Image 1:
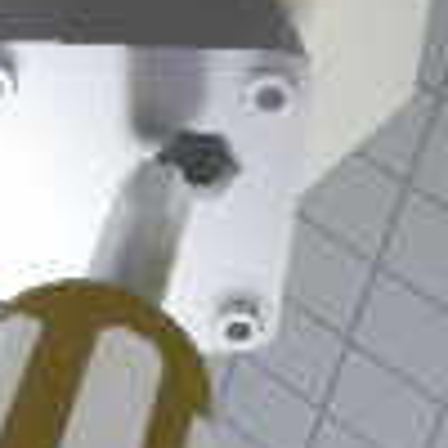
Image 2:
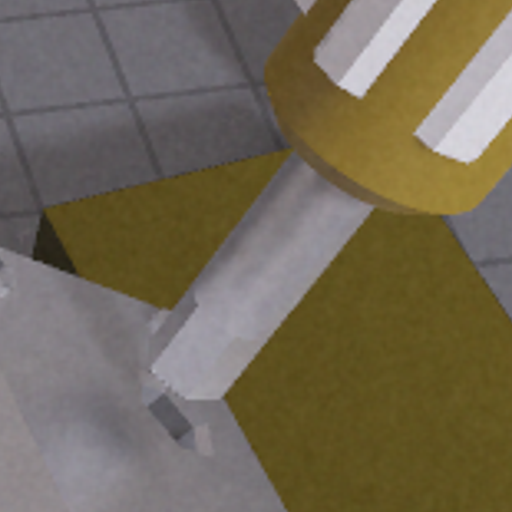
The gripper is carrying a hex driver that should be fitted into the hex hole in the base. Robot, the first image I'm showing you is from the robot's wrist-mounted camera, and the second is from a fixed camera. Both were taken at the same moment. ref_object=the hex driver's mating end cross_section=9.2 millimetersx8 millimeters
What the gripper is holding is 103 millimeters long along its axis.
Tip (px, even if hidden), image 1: (157,188)
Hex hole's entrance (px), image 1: (196,165)
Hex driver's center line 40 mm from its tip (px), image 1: (83,411)
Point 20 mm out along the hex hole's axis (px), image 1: (218,276)
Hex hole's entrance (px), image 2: (175,413)
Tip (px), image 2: (181,374)
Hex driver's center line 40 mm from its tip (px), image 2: (406,86)
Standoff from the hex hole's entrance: 5 mm
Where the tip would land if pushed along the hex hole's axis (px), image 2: (145,401)
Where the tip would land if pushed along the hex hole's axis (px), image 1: (153,163)
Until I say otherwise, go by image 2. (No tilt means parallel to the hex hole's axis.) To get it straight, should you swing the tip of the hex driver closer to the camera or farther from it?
closer
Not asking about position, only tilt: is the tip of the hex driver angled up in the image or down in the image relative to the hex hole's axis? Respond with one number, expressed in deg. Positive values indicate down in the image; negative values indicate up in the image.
11
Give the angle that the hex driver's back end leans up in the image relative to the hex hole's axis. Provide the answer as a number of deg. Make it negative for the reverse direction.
11
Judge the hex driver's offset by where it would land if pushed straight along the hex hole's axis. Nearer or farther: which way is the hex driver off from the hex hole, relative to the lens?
Nearer
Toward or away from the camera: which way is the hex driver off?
Toward the camera
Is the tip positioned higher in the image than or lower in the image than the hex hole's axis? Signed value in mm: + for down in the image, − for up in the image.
-3
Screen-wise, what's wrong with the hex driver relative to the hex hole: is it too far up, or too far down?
It's too far up on the screen.
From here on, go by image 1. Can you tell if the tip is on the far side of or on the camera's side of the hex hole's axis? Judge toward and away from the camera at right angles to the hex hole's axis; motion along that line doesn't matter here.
Camera's side
